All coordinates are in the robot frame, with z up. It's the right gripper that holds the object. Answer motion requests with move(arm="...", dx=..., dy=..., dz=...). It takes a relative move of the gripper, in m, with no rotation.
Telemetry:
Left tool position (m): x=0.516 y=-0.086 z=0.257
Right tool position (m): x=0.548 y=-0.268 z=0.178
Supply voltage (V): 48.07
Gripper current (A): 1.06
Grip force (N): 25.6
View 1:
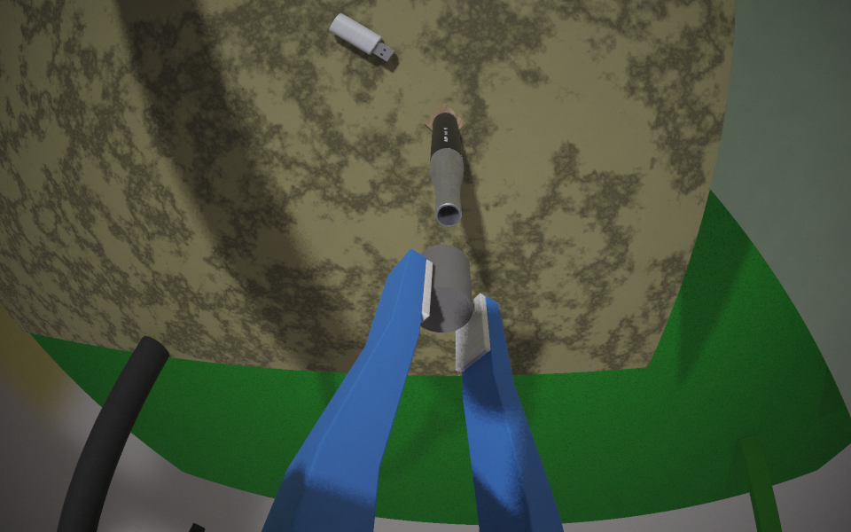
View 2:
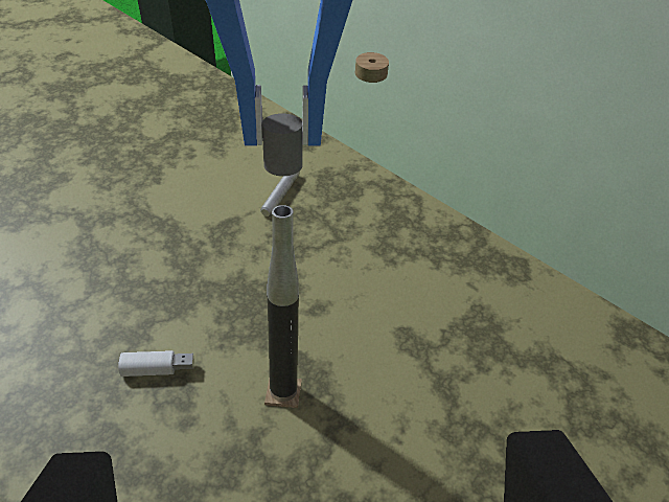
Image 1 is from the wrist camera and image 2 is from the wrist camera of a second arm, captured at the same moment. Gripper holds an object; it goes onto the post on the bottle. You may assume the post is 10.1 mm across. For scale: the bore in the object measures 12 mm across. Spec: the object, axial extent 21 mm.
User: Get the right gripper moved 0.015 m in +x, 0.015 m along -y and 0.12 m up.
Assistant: move(arm="right", dx=0.015, dy=-0.015, dz=0.120)
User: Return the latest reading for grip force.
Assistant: 25.6 N
